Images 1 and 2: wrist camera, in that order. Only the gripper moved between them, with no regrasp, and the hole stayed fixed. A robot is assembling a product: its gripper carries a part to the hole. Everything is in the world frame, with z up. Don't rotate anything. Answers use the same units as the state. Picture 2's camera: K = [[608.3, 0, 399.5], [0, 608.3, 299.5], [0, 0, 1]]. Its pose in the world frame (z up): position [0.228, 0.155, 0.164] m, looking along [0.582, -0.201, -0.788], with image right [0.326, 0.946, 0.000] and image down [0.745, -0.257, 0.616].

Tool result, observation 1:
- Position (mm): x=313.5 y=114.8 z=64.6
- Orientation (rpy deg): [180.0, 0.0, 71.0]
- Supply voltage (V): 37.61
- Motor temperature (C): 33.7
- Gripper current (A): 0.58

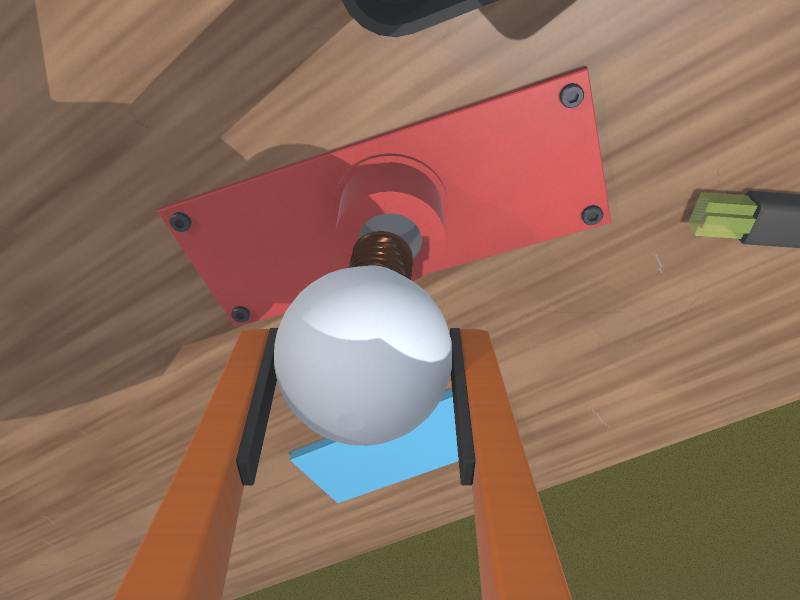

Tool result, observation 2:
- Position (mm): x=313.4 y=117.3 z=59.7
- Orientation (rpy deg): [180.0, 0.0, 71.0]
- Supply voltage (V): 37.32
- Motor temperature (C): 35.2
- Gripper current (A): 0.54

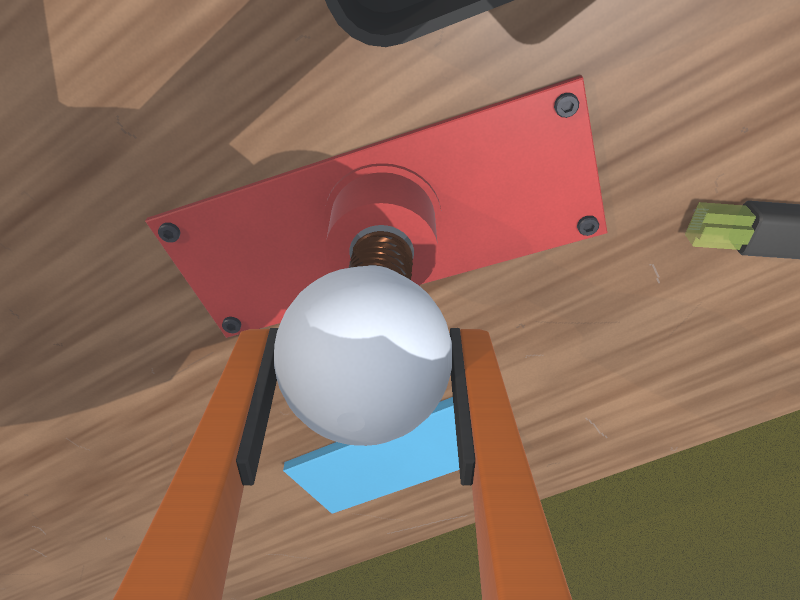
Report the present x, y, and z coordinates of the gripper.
x=313.4 y=117.3 z=59.7
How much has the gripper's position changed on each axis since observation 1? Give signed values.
x=-0.1 y=2.5 z=-4.9
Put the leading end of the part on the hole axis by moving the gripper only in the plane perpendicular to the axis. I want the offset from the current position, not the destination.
x=1.8 y=-1.1 z=0.0
